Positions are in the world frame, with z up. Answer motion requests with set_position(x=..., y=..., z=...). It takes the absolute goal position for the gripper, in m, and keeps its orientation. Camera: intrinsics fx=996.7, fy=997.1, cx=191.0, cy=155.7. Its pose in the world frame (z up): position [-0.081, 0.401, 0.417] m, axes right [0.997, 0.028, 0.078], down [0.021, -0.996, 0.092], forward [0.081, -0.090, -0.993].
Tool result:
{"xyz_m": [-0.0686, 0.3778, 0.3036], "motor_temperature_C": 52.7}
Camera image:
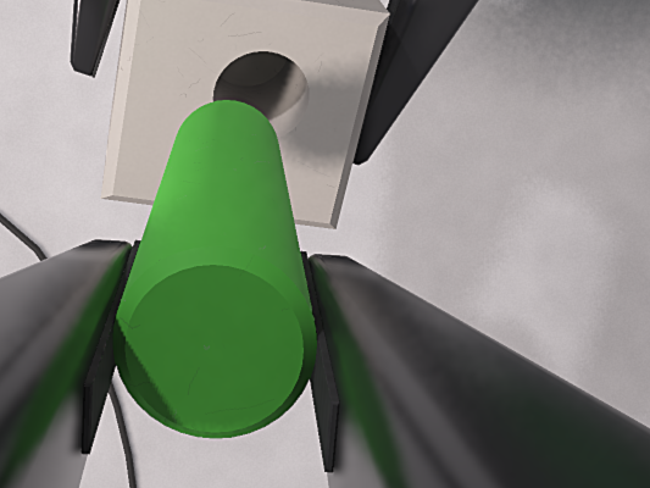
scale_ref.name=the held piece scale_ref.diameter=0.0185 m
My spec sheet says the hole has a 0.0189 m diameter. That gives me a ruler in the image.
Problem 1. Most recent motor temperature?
52.7 C
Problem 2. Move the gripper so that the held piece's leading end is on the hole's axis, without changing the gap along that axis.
set_position(x=-0.0606, y=0.3798, z=0.3046)
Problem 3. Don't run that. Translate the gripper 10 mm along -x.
set_position(x=-0.0786, y=0.3778, z=0.3036)
